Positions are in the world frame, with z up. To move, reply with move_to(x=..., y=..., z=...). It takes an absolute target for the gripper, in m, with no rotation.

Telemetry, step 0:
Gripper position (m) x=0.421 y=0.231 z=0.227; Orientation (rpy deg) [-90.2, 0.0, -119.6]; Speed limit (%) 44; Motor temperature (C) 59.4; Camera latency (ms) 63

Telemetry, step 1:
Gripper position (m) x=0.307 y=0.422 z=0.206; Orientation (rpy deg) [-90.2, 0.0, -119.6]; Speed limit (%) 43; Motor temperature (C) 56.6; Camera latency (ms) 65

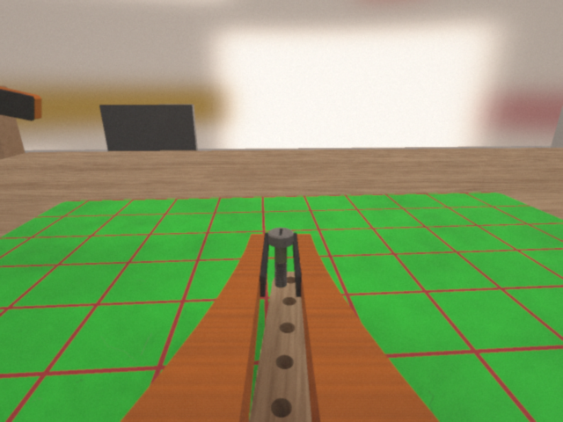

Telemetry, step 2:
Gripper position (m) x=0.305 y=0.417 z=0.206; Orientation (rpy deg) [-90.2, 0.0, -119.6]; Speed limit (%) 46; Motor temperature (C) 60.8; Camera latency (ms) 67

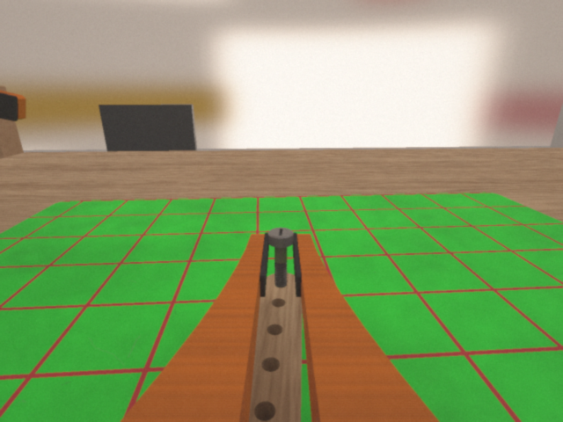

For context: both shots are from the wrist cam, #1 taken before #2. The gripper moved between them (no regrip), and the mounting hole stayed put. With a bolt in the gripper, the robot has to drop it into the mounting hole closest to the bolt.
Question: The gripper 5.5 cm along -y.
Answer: move_to(x=0.305, y=0.362, z=0.206)
